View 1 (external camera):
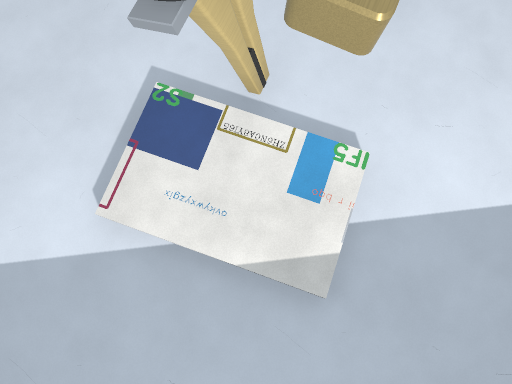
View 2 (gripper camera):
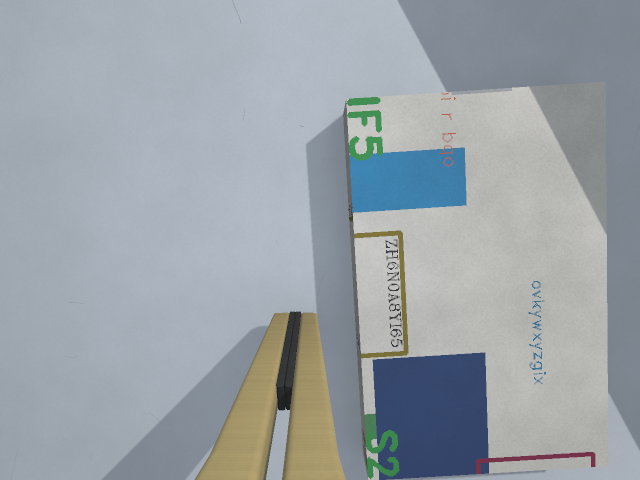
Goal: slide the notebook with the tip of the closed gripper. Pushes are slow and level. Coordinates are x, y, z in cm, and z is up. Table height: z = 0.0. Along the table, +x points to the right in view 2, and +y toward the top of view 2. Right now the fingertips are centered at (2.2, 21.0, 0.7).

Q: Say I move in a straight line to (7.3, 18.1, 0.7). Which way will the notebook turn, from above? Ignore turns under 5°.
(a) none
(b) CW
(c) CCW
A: c

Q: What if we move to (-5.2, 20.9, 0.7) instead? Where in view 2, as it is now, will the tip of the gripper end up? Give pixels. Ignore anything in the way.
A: (116, 322)

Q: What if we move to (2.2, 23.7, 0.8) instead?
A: (295, 256)
